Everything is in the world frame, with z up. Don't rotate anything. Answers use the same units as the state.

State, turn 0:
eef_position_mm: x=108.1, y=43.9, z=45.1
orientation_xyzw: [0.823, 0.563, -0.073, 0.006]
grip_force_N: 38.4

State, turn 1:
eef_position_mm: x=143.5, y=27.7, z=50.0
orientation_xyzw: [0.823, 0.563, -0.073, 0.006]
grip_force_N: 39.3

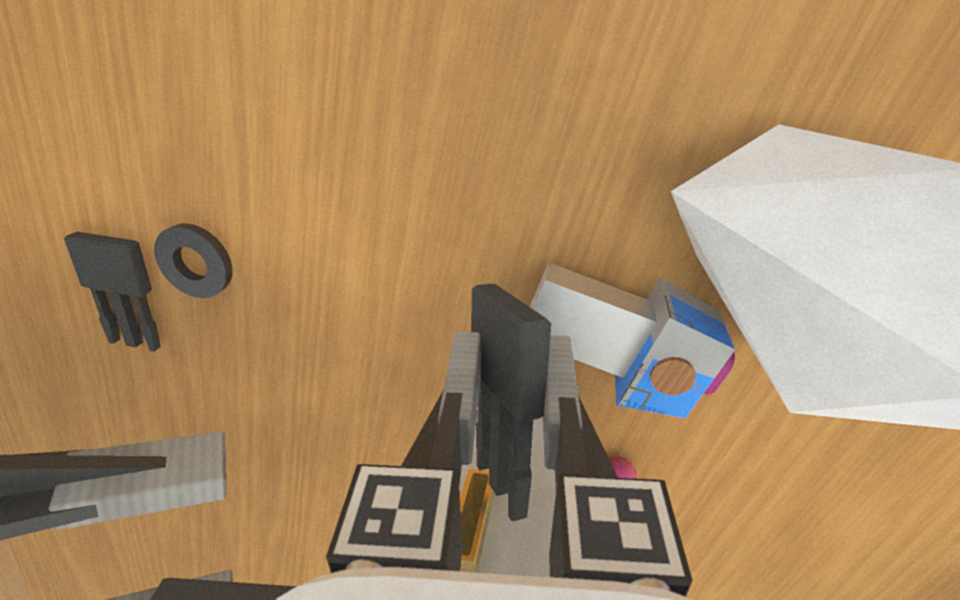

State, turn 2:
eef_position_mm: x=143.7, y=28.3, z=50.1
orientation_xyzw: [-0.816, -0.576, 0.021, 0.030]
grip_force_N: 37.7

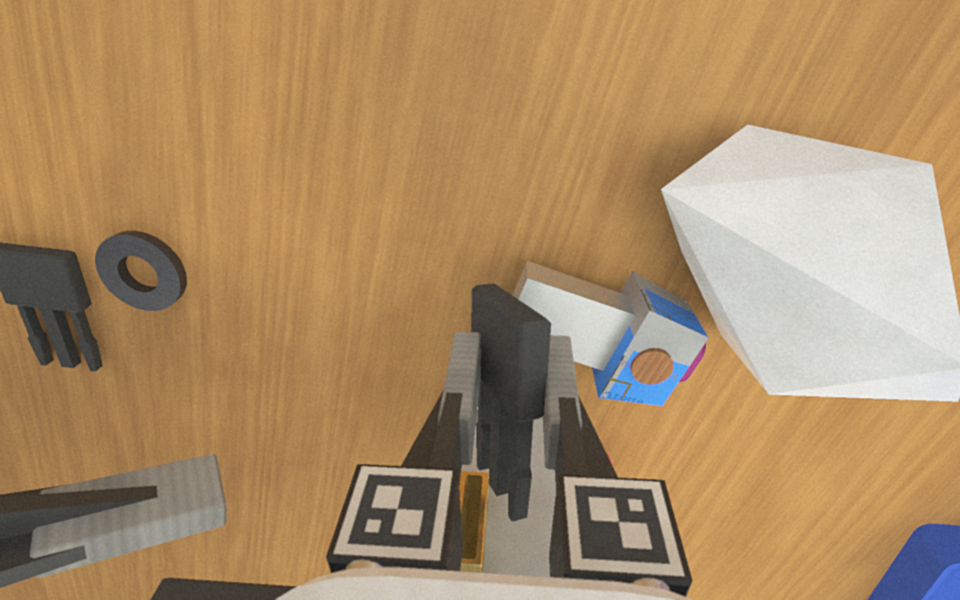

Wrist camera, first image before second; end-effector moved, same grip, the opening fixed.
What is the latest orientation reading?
[-0.816, -0.576, 0.021, 0.030]

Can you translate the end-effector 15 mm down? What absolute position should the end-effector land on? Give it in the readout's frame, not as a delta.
x=143.7, y=28.3, z=35.1

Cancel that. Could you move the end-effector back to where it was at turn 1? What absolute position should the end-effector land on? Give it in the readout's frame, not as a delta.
x=143.5, y=27.7, z=50.0
